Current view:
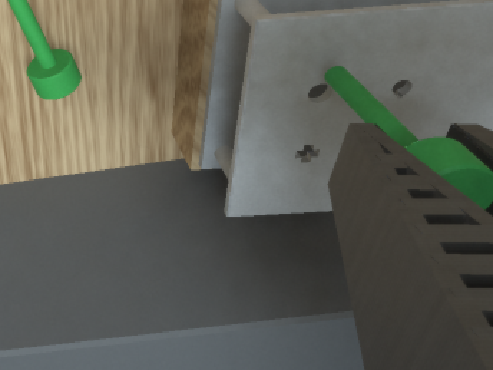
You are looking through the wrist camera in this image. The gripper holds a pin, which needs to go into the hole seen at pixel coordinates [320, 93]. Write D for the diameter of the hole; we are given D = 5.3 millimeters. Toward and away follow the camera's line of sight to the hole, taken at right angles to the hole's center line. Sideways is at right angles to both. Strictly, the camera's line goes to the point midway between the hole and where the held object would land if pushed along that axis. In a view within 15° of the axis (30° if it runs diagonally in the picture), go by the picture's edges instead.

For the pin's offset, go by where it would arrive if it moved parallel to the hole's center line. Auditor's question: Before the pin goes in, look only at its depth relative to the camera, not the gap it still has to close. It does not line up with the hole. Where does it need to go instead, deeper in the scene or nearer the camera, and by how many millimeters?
Deeper in the scene, 5 mm

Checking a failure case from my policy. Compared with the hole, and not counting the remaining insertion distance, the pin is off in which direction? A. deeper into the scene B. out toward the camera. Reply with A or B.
B

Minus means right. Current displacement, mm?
-5 mm

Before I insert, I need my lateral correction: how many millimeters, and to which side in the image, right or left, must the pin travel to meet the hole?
5 mm, left

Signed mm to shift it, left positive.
5 mm
